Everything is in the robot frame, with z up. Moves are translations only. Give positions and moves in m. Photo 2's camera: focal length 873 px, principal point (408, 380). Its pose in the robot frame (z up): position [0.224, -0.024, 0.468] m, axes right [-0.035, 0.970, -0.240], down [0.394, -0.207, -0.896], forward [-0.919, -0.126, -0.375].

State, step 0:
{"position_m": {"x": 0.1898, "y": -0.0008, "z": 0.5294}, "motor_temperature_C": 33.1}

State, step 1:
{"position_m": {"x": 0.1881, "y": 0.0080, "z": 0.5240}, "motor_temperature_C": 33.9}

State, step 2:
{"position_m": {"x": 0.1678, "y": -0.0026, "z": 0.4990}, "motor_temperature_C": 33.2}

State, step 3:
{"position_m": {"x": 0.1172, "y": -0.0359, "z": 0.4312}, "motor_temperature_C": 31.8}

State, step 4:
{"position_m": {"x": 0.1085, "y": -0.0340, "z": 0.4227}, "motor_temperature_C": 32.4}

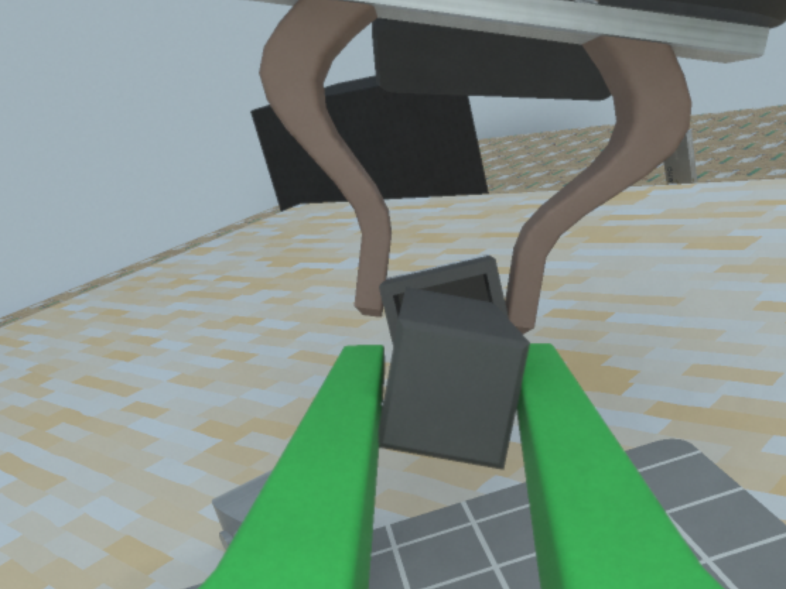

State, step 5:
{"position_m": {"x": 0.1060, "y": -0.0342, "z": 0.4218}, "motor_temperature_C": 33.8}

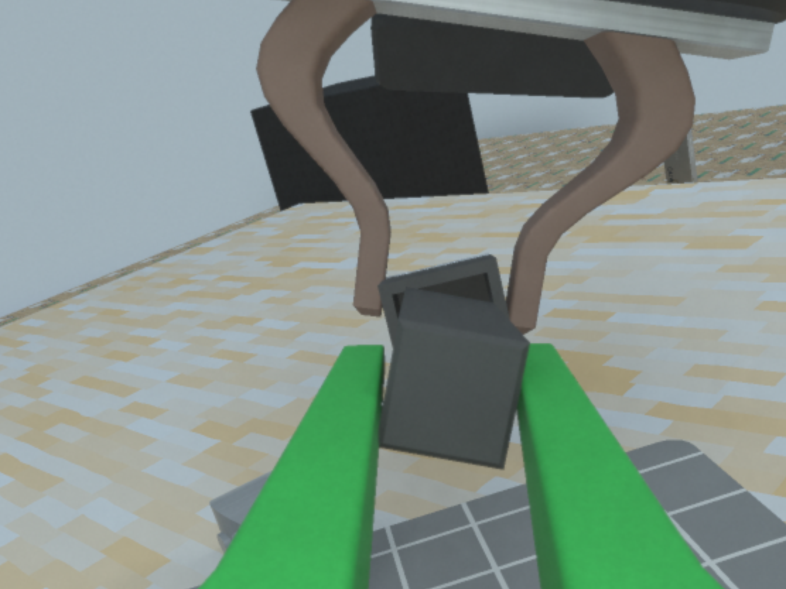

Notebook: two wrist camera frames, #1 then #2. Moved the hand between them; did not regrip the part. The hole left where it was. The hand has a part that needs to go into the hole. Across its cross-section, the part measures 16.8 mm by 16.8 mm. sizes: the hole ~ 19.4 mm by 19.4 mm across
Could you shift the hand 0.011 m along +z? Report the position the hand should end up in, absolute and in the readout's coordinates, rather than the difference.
{"x": 0.1060, "y": -0.0342, "z": 0.4328}

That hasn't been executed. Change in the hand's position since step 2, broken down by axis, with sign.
{"x": -0.0618, "y": -0.0316, "z": -0.0772}

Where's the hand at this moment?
{"x": 0.1060, "y": -0.0342, "z": 0.4218}

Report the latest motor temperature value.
33.8 C
